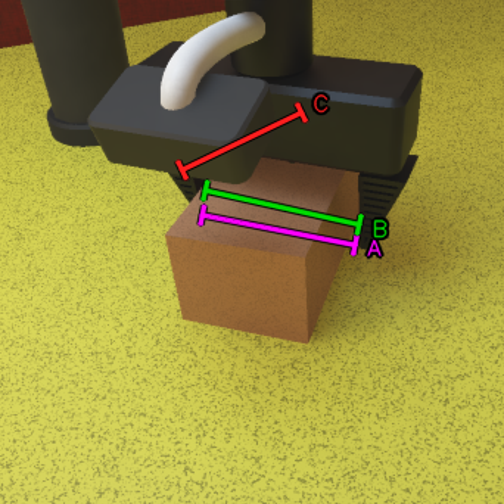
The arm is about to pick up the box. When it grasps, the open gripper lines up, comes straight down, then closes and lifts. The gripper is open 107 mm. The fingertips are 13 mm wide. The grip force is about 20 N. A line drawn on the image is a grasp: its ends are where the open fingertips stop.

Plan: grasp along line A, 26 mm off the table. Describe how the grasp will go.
It's held firmly, and lifts cleanly.
